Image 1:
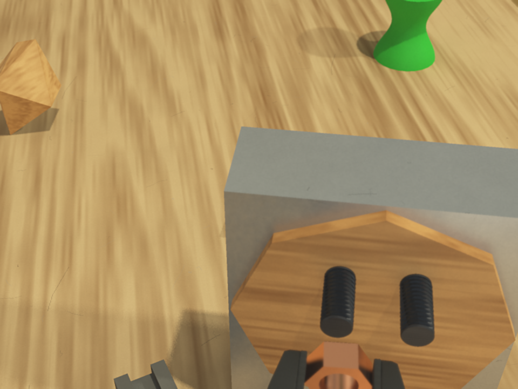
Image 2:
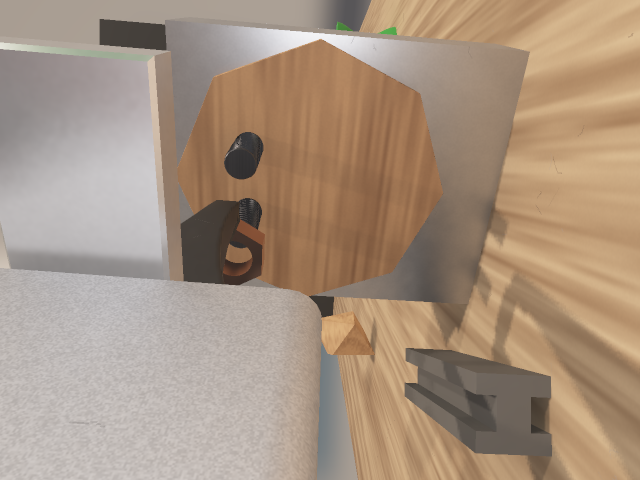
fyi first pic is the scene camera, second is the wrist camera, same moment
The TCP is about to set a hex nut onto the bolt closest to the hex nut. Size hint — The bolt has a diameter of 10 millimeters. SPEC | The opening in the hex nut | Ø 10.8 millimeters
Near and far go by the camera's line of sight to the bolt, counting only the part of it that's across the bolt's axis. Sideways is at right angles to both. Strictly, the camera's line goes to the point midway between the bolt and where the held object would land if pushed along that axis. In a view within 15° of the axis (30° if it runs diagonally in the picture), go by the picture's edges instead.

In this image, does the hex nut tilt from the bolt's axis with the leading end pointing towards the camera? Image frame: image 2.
No
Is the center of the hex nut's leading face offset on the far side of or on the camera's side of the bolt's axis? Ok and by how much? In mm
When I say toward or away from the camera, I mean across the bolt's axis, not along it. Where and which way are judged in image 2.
Camera's side, 1.5 mm
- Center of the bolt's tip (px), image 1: x=336, y=327
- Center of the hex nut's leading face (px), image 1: x=338, y=359
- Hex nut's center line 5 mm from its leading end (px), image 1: x=338, y=374
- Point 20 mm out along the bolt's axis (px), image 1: x=332, y=386
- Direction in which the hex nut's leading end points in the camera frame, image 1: [0.08, -0.65, 0.75]
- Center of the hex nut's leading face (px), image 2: x=237, y=246
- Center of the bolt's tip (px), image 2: x=240, y=235
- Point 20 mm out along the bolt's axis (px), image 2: x=230, y=265
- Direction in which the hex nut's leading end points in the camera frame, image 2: [-0.03, -0.39, 0.92]
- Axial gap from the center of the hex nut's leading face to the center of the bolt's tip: 10.6 mm
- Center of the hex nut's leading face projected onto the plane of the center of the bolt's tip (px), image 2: x=242, y=231
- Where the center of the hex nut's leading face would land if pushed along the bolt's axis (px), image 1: x=340, y=329
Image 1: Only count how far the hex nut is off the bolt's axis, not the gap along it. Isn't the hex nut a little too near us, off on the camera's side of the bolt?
No
